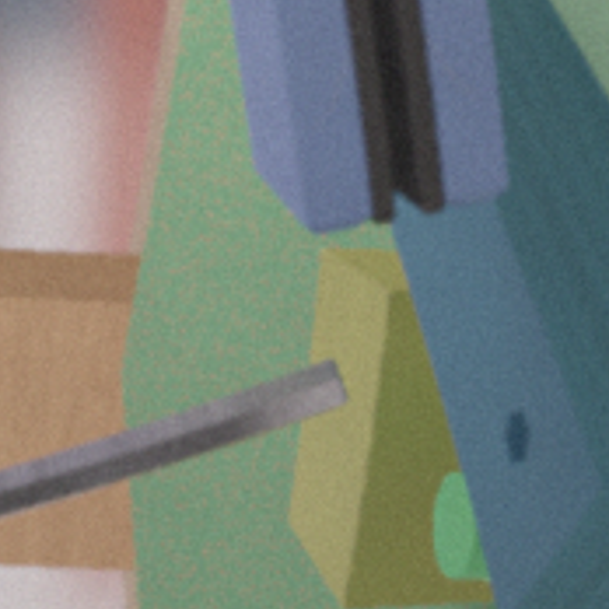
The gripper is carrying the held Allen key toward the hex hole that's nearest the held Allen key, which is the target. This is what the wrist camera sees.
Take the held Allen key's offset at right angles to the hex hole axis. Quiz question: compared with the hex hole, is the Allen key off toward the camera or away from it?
Away from it
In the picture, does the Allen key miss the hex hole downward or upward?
It misses upward in the picture.
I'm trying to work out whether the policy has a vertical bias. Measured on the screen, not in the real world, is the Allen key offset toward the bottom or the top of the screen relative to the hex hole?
Top
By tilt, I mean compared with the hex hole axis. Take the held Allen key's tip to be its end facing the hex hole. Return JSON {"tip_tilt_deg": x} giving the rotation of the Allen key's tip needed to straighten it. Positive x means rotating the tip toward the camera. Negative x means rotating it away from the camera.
{"tip_tilt_deg": -17}
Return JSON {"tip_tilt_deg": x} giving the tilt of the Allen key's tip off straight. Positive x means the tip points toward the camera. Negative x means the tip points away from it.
{"tip_tilt_deg": 17}
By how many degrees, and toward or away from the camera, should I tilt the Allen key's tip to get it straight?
17 degrees, away from the camera.
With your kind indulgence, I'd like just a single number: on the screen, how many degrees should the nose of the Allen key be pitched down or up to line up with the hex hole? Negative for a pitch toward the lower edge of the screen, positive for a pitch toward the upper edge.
-20°
